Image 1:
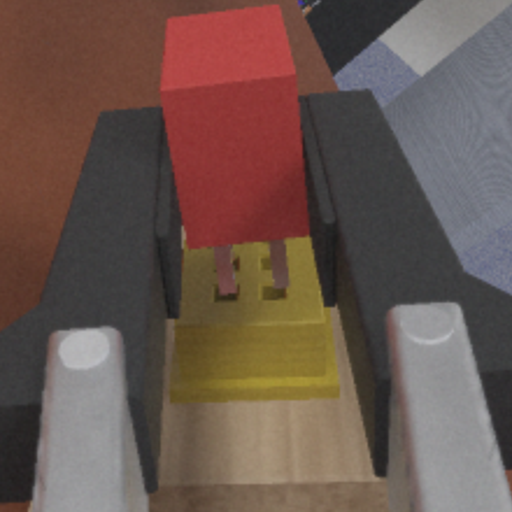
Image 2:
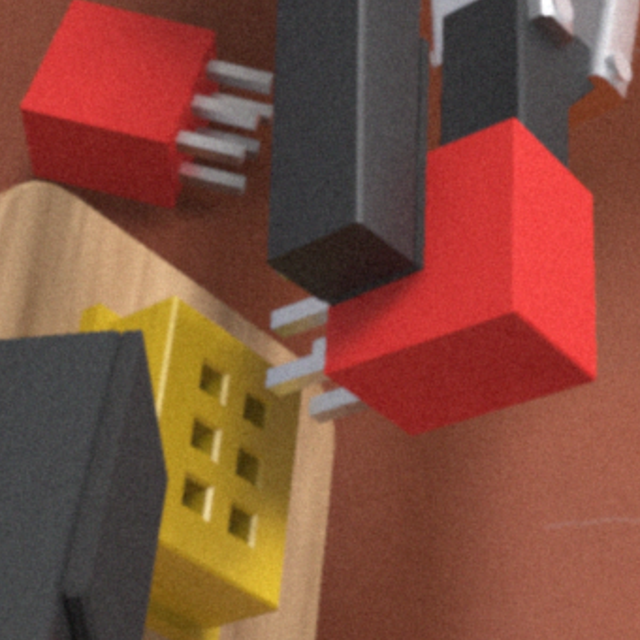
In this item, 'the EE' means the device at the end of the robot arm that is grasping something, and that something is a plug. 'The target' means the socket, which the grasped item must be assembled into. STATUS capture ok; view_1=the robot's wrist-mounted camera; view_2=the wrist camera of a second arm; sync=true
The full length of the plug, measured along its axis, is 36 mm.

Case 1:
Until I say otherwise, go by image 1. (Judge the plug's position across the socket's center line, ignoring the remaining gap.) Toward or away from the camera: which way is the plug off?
Toward the camera
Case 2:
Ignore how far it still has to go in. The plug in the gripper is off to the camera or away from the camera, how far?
To the camera, 11.9 mm.
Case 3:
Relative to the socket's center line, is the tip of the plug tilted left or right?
right
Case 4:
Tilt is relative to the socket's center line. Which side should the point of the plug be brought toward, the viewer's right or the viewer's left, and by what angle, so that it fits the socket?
The viewer's left, 2°
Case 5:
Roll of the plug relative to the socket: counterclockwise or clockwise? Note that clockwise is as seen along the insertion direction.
counterclockwise
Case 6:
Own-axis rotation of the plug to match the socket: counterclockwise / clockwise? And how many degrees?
clockwise, 3 deg
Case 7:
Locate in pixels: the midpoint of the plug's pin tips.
(251, 253)
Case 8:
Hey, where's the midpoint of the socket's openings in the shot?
(248, 262)
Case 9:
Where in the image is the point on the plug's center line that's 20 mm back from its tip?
(237, 144)
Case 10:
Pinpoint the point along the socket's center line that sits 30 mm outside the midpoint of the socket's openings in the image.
(237, 111)
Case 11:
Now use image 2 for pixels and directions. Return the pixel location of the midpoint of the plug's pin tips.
(298, 339)
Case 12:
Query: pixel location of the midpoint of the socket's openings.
(228, 451)
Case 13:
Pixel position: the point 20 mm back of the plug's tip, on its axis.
(435, 291)
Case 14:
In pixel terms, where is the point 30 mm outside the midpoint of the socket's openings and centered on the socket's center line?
(425, 382)
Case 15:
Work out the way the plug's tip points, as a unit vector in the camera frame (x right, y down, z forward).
[-0.80, 0.25, 0.54]
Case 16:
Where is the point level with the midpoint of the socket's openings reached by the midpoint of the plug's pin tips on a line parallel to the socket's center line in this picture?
(233, 365)
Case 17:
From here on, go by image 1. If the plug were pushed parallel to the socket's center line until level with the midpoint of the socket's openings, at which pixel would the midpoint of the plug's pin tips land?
(255, 306)
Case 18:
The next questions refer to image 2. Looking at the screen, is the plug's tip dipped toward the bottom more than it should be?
No
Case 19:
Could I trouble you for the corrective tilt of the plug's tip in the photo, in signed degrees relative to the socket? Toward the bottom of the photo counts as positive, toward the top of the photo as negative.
+2°
